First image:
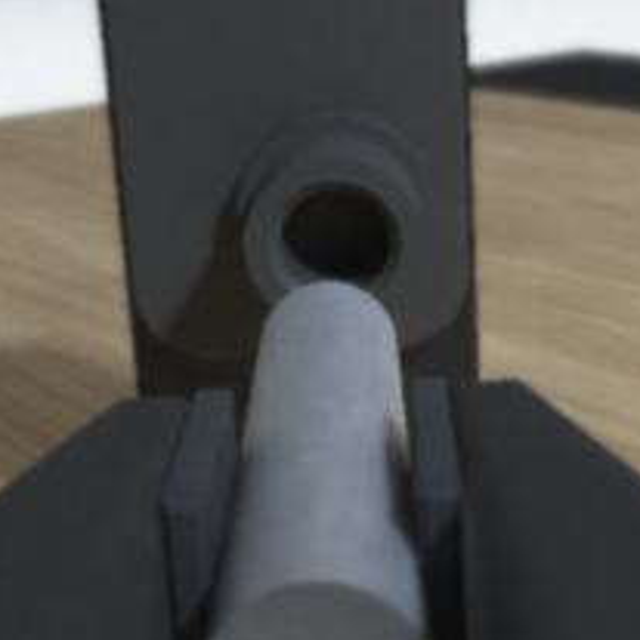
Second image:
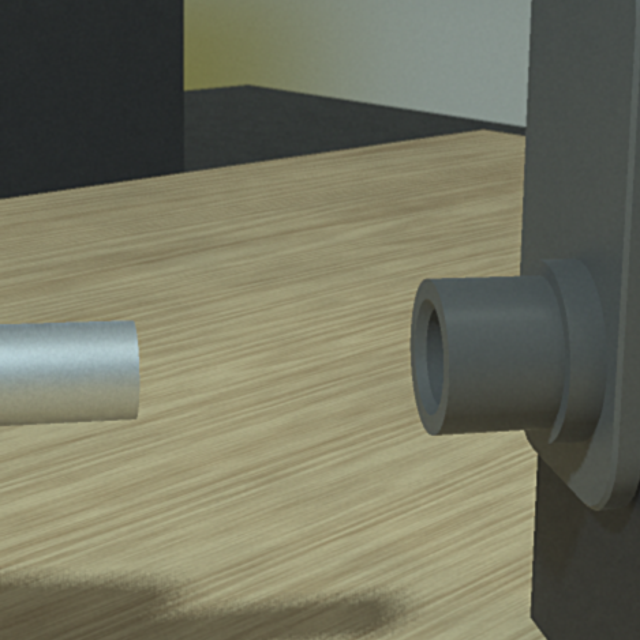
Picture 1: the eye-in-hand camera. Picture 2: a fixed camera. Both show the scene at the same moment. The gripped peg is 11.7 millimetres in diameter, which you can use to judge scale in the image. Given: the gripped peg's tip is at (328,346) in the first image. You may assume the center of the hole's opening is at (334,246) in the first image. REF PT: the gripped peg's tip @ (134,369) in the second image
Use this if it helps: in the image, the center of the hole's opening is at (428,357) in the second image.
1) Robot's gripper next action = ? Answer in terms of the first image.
It's lined up and straight, so guide it straight in.
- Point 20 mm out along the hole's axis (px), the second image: (267,364)
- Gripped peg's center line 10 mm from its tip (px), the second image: (44,373)
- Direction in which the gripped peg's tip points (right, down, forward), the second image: [0.93, -0.02, 0.37]
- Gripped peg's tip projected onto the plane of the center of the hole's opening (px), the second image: (428,356)
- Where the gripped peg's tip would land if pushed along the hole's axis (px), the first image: (334,245)
